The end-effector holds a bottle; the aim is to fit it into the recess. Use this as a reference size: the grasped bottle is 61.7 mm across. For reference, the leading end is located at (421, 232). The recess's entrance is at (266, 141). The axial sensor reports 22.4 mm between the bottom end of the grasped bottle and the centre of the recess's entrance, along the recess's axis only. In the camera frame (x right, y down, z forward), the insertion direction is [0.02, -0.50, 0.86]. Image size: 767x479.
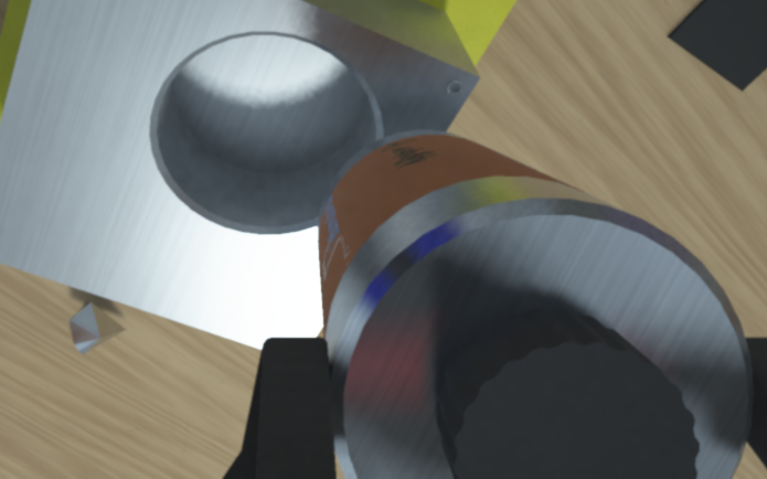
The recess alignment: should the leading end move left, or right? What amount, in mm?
44 mm left
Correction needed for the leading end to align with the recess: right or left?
left
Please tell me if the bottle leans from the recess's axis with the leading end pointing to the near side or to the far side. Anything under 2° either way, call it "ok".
far side
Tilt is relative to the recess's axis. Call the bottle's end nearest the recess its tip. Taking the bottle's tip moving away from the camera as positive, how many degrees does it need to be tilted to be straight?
-23°
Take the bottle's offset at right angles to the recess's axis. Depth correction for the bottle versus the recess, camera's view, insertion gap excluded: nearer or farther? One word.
nearer
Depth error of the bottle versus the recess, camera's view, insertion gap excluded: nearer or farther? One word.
farther
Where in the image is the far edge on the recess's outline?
(279, 230)
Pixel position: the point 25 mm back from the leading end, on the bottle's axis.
(437, 256)
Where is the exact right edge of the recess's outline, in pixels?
(376, 131)
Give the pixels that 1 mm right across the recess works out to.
3.2
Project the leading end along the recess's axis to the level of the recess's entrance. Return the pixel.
(410, 190)
